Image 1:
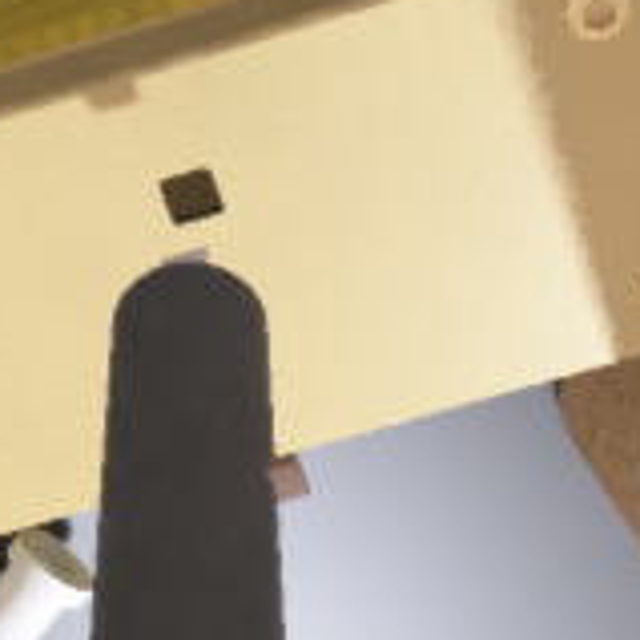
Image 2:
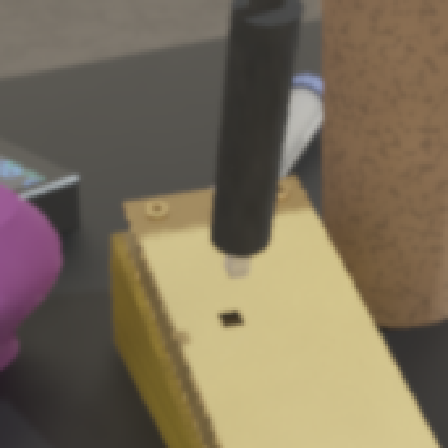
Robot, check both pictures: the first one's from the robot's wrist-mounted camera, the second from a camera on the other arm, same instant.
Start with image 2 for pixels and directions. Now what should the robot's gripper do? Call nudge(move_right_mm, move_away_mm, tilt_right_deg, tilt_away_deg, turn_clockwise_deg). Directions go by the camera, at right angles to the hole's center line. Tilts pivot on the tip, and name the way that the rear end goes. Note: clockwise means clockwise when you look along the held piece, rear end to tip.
nudge(0.0, 0.0, 0, 0, 0)
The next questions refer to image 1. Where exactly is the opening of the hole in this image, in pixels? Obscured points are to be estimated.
(191, 196)
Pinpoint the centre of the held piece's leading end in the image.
(190, 270)
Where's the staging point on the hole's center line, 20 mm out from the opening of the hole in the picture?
(189, 342)
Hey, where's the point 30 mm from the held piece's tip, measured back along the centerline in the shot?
(188, 543)
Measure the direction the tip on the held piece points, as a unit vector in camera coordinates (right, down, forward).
[-0.03, -0.43, 0.90]
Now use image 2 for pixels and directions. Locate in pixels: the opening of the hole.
(231, 318)
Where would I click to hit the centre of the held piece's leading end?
(236, 272)
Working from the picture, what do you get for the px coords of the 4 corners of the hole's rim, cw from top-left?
(216, 313), (238, 309), (245, 324), (223, 328)
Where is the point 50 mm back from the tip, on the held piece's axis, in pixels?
(267, 7)
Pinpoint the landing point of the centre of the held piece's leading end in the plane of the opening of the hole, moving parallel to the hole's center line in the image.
(231, 318)
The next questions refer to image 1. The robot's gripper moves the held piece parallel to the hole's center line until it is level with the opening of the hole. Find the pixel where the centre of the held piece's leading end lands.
(191, 196)
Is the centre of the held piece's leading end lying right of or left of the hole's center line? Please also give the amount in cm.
0.00 cm
